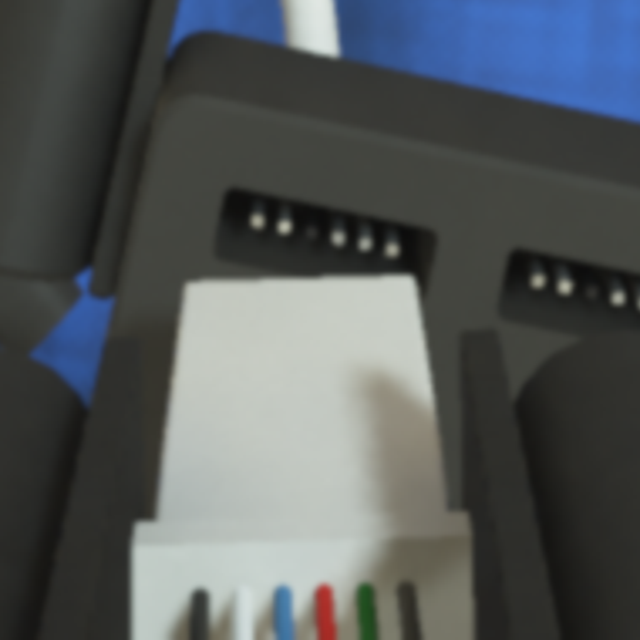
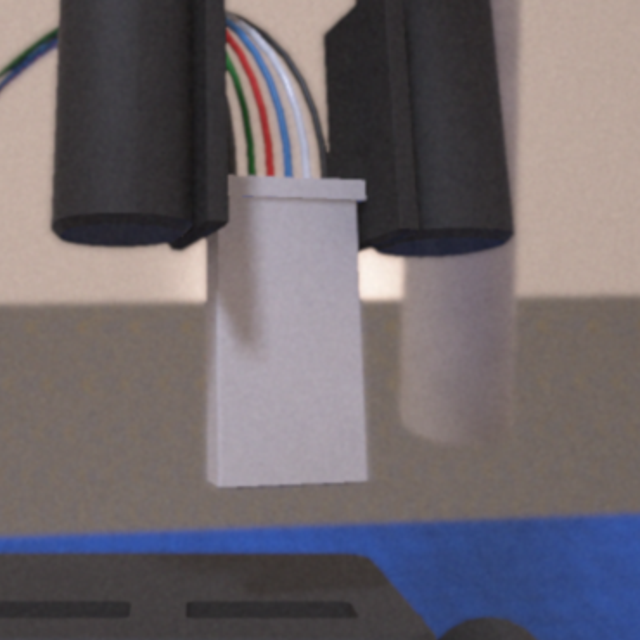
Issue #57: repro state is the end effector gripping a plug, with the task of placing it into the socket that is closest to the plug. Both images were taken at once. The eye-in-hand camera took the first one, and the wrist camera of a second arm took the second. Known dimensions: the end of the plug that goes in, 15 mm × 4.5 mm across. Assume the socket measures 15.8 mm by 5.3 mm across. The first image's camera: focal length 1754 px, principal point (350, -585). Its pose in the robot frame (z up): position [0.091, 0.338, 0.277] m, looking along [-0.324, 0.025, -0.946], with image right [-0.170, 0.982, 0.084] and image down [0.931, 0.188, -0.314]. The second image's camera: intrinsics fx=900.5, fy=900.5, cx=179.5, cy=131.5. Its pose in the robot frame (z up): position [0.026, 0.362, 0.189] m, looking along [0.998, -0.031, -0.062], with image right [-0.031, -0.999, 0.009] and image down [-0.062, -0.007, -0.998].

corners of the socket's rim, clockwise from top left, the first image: (225, 184), (440, 230), (424, 304), (209, 258)
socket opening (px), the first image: (325, 244)
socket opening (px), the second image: (270, 609)
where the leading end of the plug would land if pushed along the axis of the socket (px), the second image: (290, 609)
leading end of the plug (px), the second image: (287, 483)
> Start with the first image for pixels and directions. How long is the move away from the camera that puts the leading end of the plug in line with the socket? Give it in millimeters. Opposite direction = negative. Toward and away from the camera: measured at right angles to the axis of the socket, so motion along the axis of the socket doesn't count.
0
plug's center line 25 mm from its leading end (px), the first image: (302, 540)
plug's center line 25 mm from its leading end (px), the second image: (281, 223)
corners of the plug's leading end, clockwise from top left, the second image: (205, 482), (350, 477), (370, 484), (218, 490)
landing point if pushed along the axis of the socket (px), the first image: (299, 240)
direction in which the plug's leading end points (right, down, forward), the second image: [0.00, 0.98, -0.22]
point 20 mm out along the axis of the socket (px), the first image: (331, 386)
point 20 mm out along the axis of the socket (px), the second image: (265, 386)
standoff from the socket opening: 11 mm
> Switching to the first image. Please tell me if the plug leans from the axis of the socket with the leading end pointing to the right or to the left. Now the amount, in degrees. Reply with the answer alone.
0.0°
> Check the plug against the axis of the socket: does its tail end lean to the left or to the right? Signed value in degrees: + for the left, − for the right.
0.0
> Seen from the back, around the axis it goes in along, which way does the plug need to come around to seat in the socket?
Clockwise
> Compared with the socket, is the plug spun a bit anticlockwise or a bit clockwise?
anticlockwise
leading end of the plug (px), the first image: (300, 312)
